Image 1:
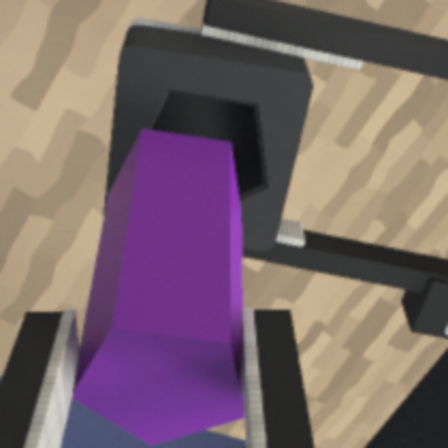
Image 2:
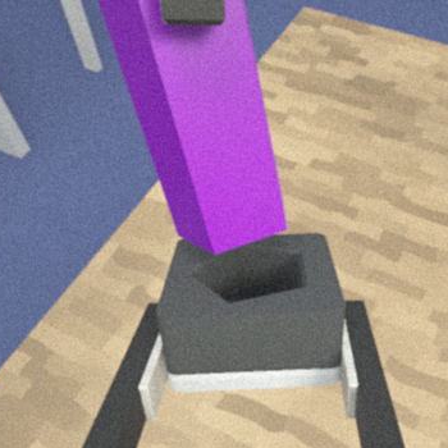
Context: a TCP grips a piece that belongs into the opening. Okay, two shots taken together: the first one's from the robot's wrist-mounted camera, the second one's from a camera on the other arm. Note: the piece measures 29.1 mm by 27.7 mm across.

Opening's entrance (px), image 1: [202, 156]
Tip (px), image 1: [178, 186]
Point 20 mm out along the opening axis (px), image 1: [202, 195]
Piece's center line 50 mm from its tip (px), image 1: [164, 358]
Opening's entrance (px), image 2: [251, 268]
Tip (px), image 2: [236, 224]
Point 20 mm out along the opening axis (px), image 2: [247, 193]
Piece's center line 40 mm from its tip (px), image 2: [190, 47]
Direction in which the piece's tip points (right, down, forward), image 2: [0.18, 0.81, 0.55]
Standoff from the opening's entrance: 10.4 mm
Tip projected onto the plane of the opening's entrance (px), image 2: [239, 260]
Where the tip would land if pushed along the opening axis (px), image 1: [179, 166]

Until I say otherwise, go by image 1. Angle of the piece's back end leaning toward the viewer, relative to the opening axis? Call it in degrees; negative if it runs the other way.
-10

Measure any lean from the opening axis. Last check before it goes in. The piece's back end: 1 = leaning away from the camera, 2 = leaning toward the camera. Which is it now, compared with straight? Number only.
1

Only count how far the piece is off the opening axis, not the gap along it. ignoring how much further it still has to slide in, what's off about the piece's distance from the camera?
it's too far

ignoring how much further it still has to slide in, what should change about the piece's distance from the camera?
make it closer

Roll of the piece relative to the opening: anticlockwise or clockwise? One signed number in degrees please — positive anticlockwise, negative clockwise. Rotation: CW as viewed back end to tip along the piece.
0

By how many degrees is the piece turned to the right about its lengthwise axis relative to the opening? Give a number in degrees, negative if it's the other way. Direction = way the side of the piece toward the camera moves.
0

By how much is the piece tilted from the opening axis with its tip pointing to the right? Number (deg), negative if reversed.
1

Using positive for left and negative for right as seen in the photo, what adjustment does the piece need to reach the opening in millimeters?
-5.0 mm

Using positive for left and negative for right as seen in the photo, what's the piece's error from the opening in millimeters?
+5.0 mm

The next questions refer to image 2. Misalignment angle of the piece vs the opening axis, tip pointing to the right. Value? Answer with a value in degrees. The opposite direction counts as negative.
10

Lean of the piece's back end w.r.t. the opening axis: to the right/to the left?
Left
